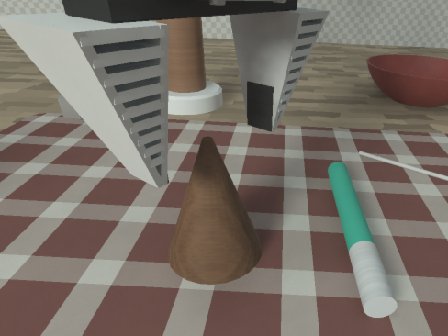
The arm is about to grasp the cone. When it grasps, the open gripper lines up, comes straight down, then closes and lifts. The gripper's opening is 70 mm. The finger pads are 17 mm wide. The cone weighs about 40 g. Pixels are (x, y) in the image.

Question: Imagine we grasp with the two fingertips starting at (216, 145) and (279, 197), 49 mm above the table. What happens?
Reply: The fingers miss it, and close on air.
